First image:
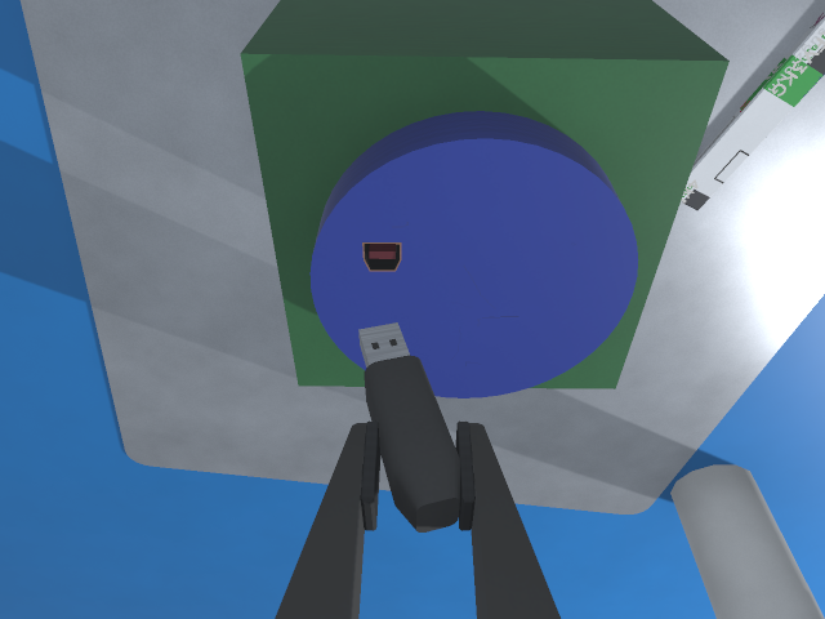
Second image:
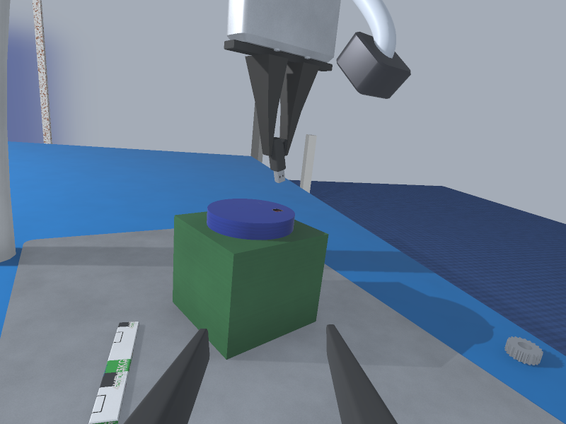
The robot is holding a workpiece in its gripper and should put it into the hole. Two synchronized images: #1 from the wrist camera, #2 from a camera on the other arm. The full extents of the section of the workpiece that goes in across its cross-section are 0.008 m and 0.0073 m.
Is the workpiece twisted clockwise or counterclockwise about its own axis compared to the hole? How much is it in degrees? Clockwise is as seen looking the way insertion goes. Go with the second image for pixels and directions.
1° counterclockwise

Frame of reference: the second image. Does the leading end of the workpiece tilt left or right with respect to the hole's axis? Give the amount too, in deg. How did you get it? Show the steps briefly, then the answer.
Leading end at (279, 181)
30 mm back along its center line: (276, 150)
If it were straight, that would be at (282, 148)
The difference has a component of 6.6 px left
At about 1.11 px/mm, that's 6.6 / 1.11 = 5.9 mm
Its tail end leans asin(5.9 / 30) = 11° that way, so its leading end points right
So: 11° right

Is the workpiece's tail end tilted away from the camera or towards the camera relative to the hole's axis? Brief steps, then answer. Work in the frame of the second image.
If it were straight, the workpiece would be seen about 79° from end-on
It's seen about 69° from end-on
Its tail end leans 79 - 69 = 10° towards the camera, so its leading end points away from the camera
So: Towards

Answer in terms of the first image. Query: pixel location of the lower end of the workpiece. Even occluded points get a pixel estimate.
(378, 338)

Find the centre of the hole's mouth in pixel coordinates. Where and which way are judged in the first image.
(382, 257)

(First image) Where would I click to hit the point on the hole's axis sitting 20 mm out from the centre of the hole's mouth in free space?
(377, 311)

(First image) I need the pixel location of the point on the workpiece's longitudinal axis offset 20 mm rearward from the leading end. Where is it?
(403, 412)

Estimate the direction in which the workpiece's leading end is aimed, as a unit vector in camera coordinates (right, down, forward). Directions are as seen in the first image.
[-0.27, -0.62, 0.74]

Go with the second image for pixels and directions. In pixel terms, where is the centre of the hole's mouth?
(277, 210)

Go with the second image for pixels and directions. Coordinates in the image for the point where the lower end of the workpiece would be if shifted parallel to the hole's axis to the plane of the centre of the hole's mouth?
(276, 210)

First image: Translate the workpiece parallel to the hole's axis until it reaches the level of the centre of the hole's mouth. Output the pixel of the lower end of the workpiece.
(384, 257)

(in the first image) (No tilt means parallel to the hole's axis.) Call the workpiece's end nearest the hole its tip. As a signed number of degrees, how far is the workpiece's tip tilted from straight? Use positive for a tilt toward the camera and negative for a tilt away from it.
-2°

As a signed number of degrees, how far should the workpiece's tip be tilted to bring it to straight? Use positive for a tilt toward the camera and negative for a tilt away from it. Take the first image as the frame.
+2°
